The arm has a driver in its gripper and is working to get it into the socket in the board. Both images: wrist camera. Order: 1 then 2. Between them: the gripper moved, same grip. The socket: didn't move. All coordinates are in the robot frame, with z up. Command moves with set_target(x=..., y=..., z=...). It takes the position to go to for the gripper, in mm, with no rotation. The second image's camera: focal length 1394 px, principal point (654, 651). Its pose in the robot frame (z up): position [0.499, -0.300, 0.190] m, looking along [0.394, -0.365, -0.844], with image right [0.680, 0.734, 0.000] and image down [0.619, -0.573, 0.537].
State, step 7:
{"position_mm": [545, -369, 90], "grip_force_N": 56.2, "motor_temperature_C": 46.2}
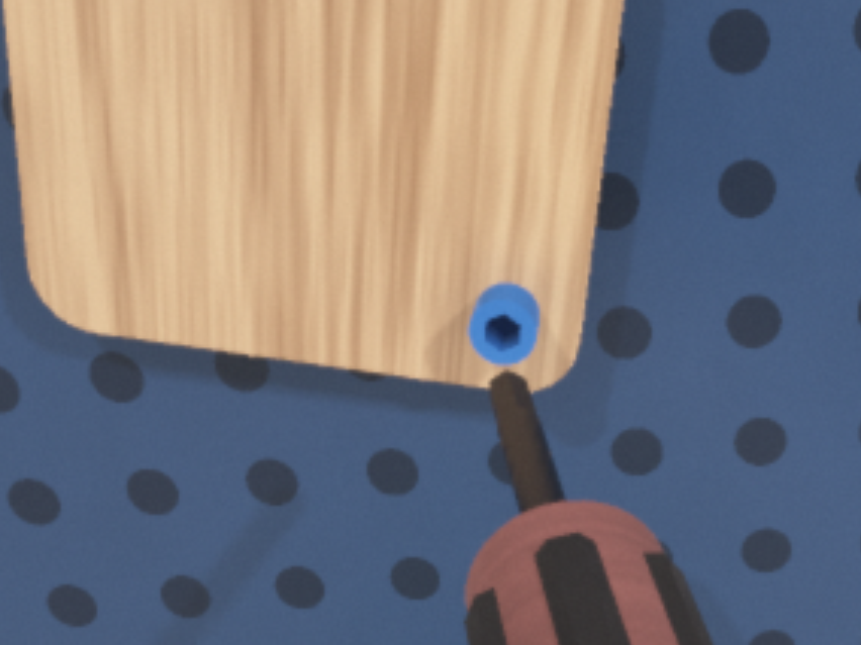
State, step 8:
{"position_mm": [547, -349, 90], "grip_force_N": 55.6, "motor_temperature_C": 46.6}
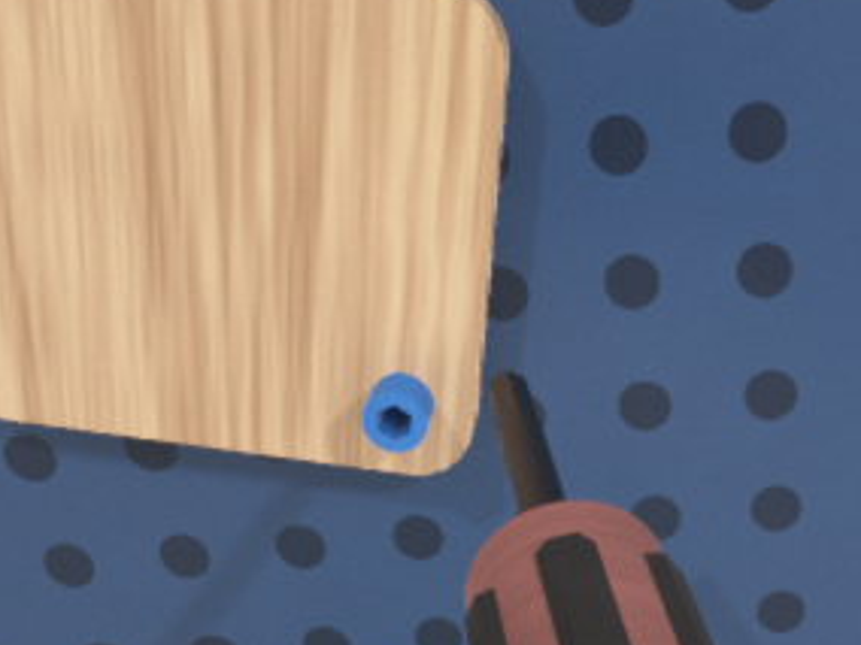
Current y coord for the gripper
-349

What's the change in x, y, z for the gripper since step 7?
[2, 20, 0]
